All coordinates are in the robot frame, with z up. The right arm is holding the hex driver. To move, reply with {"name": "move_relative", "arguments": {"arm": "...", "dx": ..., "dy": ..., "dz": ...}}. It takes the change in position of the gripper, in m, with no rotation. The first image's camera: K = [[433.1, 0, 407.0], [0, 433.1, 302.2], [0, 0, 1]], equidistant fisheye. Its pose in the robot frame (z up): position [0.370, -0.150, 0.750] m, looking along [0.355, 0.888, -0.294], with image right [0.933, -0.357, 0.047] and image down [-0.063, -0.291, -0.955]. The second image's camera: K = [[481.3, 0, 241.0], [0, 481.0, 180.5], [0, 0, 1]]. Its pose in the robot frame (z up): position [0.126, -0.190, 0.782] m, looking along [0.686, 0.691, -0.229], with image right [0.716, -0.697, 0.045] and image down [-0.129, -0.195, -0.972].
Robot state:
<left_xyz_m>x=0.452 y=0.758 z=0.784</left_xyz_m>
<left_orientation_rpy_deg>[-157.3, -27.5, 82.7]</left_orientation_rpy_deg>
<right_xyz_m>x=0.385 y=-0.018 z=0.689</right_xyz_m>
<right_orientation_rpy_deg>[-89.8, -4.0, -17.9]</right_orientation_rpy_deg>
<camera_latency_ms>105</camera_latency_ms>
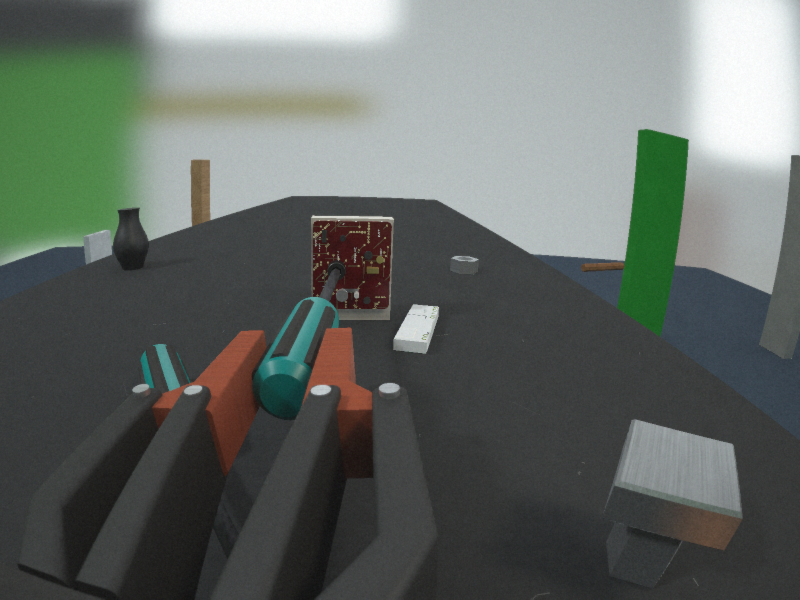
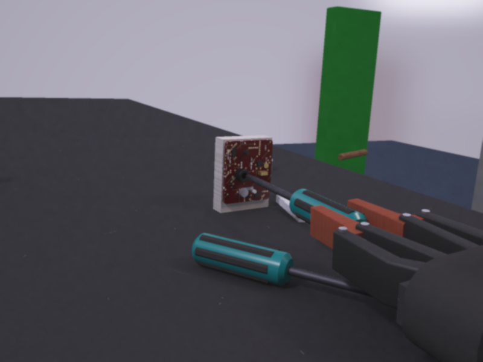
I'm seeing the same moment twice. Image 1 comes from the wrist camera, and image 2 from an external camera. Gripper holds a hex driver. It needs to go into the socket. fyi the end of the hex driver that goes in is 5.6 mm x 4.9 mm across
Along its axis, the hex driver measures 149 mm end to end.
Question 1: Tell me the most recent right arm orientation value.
[-89.8, -4.0, -17.9]

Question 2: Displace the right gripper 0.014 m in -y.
{"name": "move_relative", "arguments": {"arm": "right", "dx": 0.000, "dy": -0.014, "dz": 0.000}}
